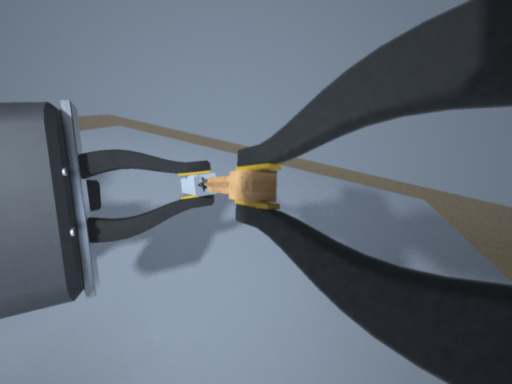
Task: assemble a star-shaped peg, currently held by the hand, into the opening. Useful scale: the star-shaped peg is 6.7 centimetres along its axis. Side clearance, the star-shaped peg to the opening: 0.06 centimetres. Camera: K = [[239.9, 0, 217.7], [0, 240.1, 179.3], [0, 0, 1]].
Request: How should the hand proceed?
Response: Twist the star-shaped peg 9° counterclockwise, as seen from its tail end. Then push it straight in.
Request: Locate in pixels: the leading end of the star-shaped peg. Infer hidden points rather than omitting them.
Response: [210, 184]
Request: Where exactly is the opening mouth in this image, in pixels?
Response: [205, 184]
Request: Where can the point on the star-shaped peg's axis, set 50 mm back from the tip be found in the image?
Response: [243, 185]
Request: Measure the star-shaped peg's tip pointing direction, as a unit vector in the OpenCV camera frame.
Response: [-0.33, 0.01, 0.95]
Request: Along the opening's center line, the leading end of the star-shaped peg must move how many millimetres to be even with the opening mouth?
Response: 11.0 mm
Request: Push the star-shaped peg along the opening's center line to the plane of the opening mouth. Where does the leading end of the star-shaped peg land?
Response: [205, 184]
